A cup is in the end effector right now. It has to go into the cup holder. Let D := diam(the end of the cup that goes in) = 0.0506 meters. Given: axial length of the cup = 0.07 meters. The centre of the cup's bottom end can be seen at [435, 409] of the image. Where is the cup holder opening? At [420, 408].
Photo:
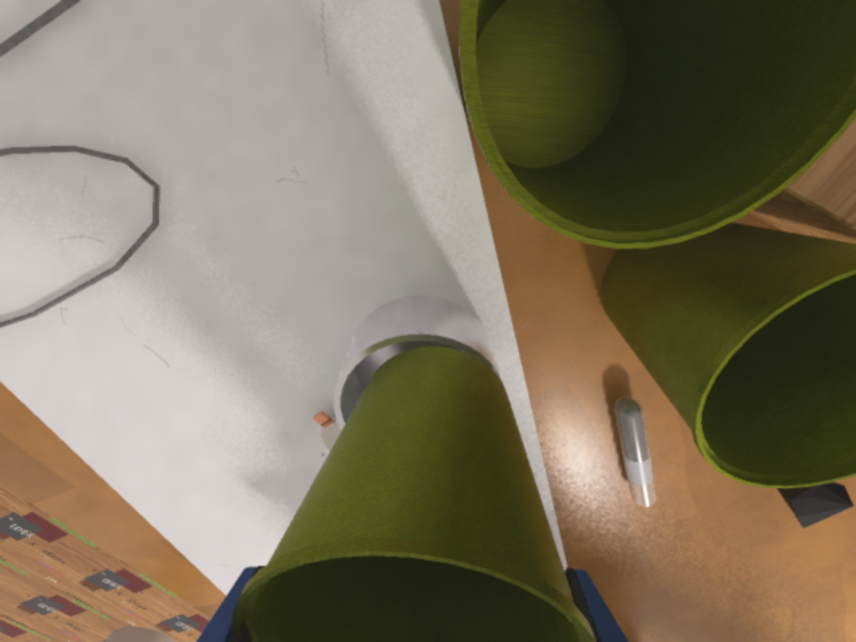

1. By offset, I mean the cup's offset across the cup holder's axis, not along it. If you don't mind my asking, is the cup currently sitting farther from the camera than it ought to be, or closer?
closer
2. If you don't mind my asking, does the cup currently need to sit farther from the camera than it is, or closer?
farther
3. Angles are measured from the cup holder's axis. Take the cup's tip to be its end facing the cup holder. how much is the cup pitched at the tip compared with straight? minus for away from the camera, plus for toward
-2°
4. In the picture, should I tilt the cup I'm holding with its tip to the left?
Yes
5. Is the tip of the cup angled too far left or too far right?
Too far right
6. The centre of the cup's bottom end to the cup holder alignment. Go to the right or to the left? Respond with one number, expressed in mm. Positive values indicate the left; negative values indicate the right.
5.7
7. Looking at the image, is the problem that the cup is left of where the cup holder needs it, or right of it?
It's right of it.
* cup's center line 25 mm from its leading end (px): [430, 465]
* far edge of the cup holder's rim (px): [421, 464]
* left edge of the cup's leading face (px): [365, 405]
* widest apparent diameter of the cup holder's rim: 159 px
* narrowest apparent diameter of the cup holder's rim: 123 px
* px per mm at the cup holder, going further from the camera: 2.1
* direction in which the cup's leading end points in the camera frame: [0.09, -0.44, 0.90]
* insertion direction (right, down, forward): [-0.01, -0.46, 0.89]
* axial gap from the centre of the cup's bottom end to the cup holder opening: 4.8 mm
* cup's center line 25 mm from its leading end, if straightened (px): [438, 467]
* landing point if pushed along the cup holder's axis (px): [435, 400]
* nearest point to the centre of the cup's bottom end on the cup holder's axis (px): [419, 418]
